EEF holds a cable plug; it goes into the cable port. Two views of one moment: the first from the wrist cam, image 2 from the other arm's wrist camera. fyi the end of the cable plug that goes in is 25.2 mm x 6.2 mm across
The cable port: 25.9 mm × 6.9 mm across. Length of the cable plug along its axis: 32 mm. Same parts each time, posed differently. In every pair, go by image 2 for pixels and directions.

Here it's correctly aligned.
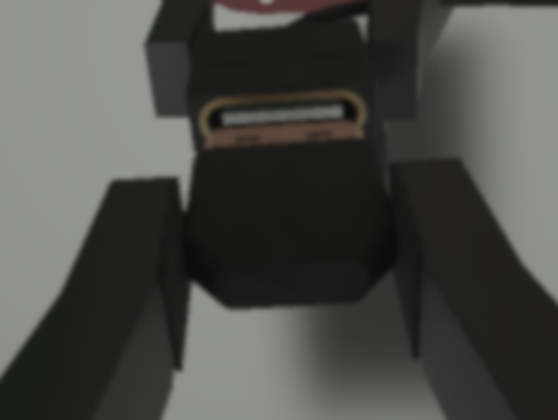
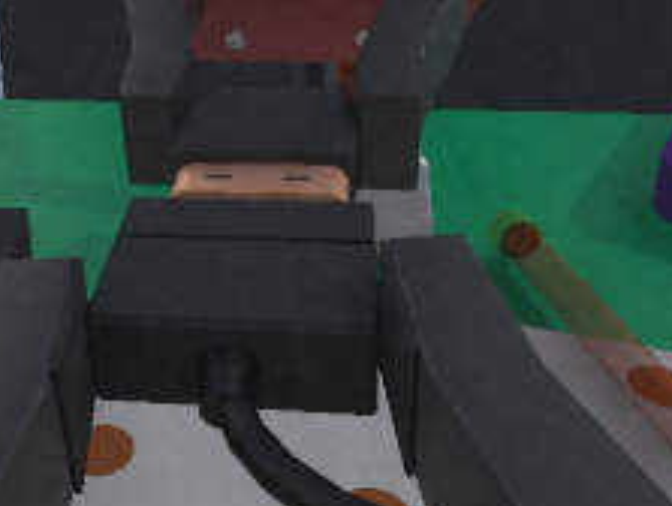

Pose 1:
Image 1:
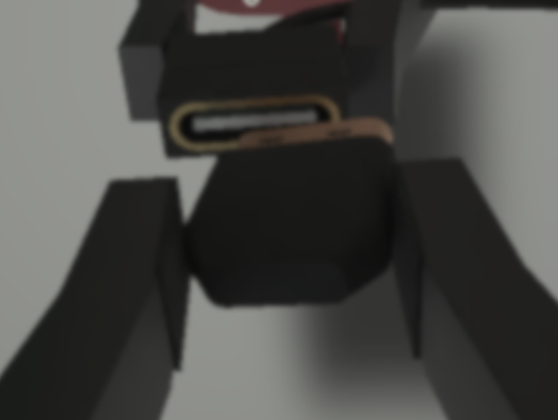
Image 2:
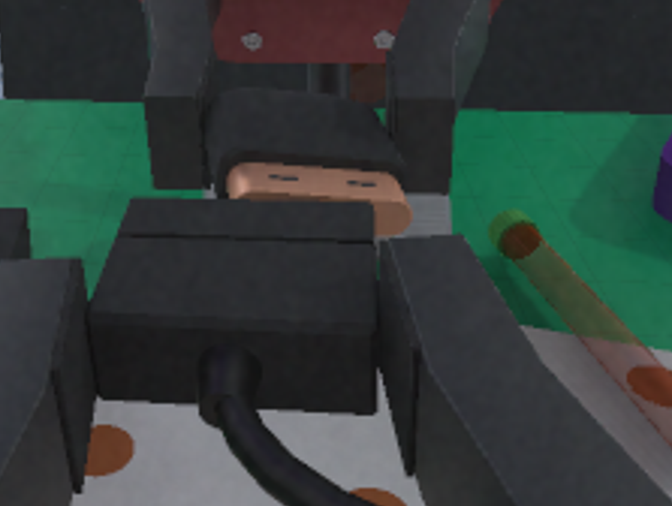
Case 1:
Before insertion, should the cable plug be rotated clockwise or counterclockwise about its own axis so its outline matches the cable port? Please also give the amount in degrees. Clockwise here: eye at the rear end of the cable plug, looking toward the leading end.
clockwise, 11.8 degrees

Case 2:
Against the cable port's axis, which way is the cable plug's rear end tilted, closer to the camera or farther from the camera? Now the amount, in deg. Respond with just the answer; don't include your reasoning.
farther, 1.5 degrees

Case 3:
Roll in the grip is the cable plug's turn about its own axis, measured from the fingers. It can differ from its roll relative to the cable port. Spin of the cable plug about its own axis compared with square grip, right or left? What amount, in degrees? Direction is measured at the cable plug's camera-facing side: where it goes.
right, 11.8 degrees
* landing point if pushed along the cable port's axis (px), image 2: (322, 236)
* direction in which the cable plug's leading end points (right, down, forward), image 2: [0.09, 0.42, -0.90]
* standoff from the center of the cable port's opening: 5.2 mm
